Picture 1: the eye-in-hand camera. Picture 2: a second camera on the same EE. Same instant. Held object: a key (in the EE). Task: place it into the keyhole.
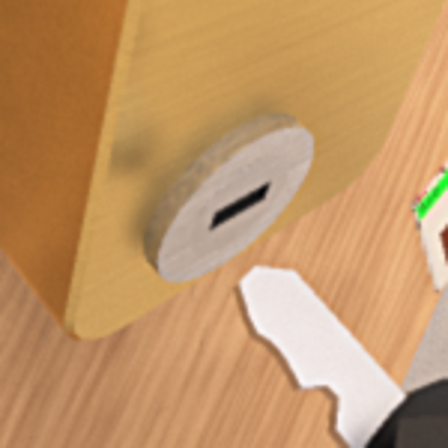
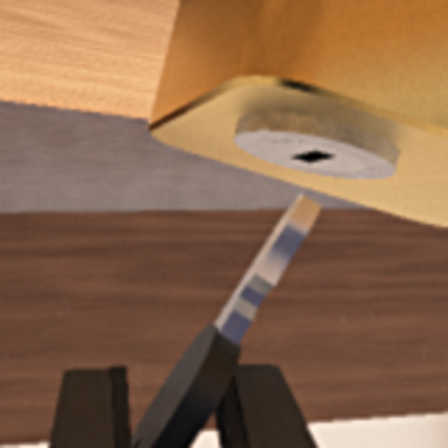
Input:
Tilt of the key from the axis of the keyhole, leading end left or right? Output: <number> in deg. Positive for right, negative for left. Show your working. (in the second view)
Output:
Leading end at [310, 201]
30 mm back along its center line: [179, 406]
If it were straight, that would be at [255, 443]
The difference has a component of 83.2 px left
At about 8.41 px/mm, that's 83.2 / 8.41 = 9.9 mm
Its back end leans asin(9.9 / 30) = 19° that way, so its leading end points right
So: +19

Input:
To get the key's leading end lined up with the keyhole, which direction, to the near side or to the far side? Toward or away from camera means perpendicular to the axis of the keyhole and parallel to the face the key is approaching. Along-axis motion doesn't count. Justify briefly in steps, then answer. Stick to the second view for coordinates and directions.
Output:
The second view: leading end at [310, 201], keyhole at [312, 156]
The first view: leading end at [244, 277], keyhole at [240, 205]
Let g be the gap along the axis, d the offset away from the second view's camera, and s the offset to the right in the second view
s ≈ 1.0 mm
In the second view it looks 5.4 mm out along the axis: 0.97 g + 0.23 d = 5.4
In the first view it looks -4.5 mm across the axis (right is positive): 0.98 d + 0.2 s = -4.5
Solving: g = 6.7 mm, d = -4.8 mm
So: Far side

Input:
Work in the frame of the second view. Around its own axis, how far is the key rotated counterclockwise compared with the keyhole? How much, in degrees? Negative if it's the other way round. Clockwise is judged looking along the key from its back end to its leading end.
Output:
+13

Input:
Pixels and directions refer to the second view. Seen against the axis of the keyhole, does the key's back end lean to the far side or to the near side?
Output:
Far side
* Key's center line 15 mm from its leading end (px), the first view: [345, 392]
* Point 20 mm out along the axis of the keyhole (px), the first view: [371, 342]
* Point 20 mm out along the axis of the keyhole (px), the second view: [278, 307]
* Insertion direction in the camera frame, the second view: [0.25, -0.96, 0.13]
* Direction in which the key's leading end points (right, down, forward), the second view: [0.54, -0.84, 0.02]
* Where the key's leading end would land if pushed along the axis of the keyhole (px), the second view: [322, 149]
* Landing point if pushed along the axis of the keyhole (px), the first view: [202, 232]
